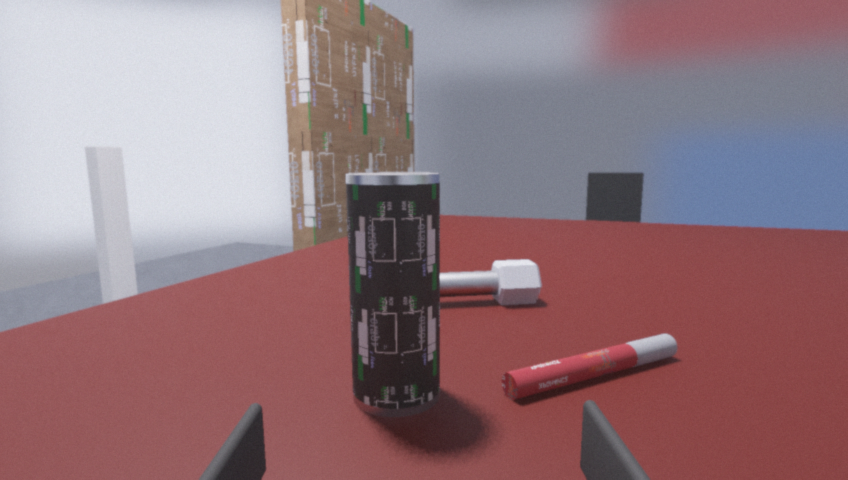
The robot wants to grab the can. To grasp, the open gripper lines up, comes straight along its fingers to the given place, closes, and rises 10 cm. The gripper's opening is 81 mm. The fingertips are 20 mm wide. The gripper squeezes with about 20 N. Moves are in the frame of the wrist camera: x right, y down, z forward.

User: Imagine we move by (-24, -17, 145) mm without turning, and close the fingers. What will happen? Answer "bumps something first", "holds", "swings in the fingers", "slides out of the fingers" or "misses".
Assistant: slides out of the fingers

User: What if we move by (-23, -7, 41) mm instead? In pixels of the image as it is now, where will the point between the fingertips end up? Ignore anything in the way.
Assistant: (355, 367)

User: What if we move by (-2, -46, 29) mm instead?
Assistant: (415, 255)

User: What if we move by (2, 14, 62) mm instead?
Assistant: (428, 407)

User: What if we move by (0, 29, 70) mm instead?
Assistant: (423, 437)
